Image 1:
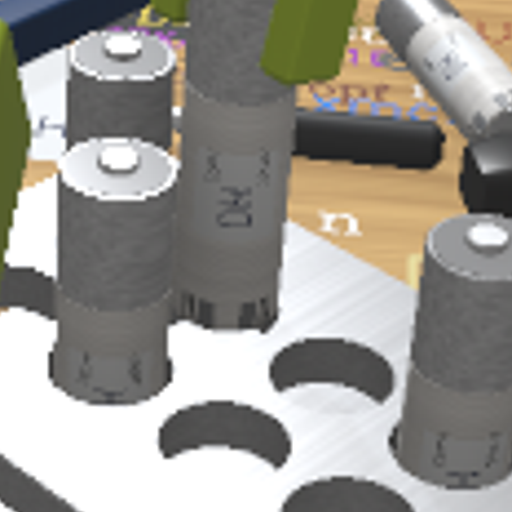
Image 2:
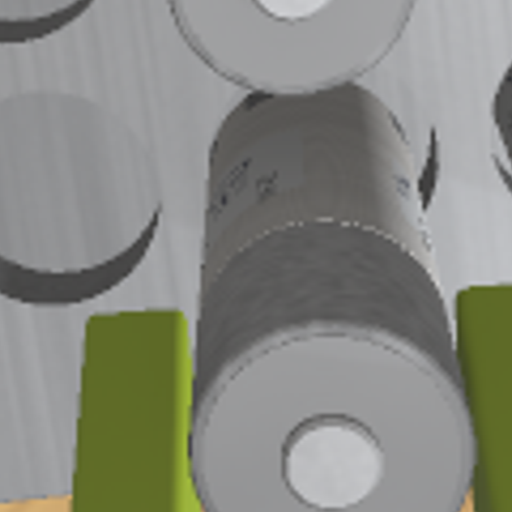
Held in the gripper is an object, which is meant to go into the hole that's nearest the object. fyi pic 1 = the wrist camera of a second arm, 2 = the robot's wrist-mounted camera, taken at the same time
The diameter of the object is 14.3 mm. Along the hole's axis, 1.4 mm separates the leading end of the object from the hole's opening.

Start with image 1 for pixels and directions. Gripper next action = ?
It's lined up and straight, so guide it straight in.
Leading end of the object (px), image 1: (223, 302)
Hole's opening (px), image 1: (218, 307)
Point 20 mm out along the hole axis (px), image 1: (228, 179)
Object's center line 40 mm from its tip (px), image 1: (244, 33)
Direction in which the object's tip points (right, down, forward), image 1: [-0.06, 0.91, 0.41]
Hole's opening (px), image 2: (322, 163)
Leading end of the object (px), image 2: (309, 170)
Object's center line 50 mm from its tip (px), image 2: (331, 457)
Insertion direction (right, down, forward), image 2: [0.09, -0.30, 0.95]
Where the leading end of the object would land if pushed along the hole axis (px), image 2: (309, 164)
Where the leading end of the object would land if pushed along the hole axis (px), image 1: (223, 310)

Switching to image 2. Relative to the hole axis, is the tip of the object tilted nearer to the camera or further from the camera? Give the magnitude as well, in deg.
0.0 deg
